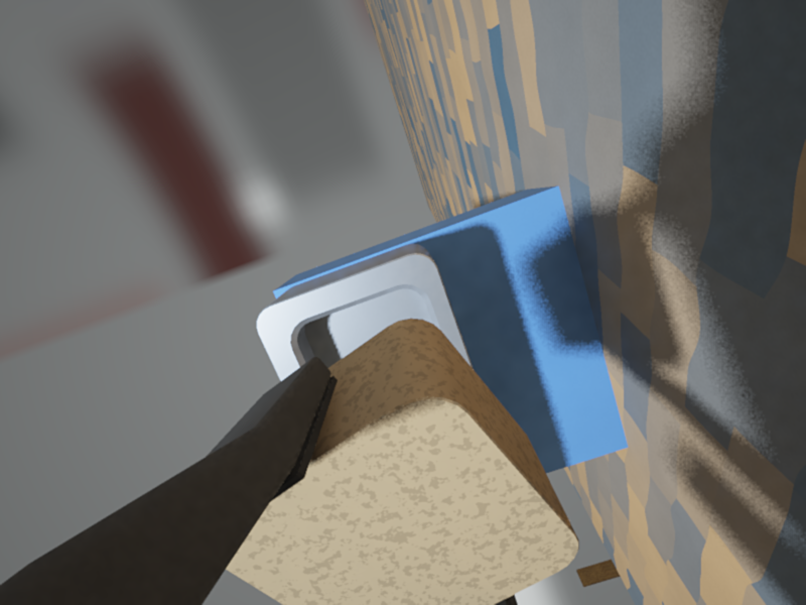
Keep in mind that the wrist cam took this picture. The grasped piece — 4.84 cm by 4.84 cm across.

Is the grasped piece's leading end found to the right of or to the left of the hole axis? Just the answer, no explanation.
Right

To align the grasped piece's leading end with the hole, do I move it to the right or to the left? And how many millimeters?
Left, 6.0 mm

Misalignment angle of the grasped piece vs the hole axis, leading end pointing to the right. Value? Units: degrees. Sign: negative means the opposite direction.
-5

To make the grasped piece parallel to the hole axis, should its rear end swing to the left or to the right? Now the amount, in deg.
Left, 5 degrees

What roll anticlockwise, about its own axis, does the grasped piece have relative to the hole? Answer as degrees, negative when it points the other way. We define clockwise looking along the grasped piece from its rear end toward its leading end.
17

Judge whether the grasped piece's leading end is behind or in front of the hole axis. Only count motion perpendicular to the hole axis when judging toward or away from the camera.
In front

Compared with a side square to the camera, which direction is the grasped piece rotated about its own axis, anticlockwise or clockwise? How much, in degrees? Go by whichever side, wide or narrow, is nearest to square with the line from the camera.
Anticlockwise, 34 degrees

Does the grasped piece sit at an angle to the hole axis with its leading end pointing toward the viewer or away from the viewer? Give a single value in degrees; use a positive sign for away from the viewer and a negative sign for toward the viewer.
-11

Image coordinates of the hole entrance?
[377, 368]

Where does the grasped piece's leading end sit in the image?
[394, 444]

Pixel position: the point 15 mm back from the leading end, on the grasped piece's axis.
[399, 503]

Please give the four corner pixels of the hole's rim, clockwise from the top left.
[289, 330], [418, 283], [461, 404], [340, 445]

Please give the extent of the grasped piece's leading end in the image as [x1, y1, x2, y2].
[231, 303, 541, 548]

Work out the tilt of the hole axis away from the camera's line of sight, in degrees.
23 degrees

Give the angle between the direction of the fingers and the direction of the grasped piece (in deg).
12 degrees

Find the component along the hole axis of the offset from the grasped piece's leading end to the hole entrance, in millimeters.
61.5 mm

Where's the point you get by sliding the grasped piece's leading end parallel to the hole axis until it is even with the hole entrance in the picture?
[395, 348]

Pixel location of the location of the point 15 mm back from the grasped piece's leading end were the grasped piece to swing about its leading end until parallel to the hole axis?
[393, 490]

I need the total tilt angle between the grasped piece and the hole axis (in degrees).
12 degrees
